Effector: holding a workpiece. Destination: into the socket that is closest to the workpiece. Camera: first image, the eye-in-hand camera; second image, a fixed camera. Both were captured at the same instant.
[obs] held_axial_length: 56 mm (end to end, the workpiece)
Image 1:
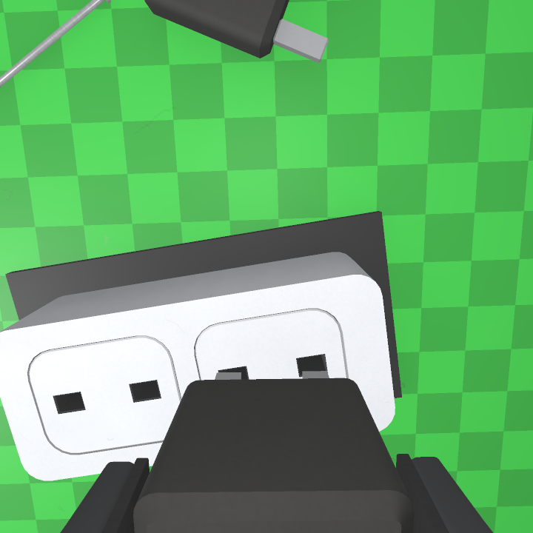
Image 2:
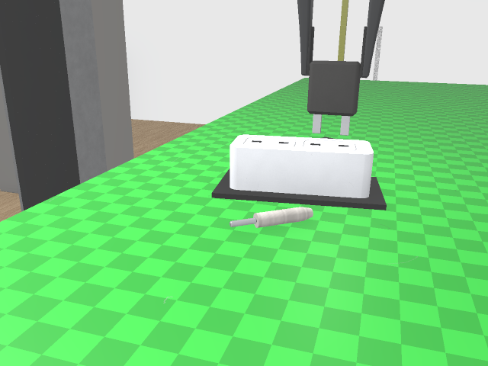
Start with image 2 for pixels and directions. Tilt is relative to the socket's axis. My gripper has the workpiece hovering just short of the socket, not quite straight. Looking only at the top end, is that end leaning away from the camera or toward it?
Away from the camera.

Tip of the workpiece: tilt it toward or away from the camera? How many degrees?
Away, 2.6°

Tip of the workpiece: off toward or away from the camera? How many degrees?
Toward, 2.6°

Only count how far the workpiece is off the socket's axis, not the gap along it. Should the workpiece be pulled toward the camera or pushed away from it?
pulled
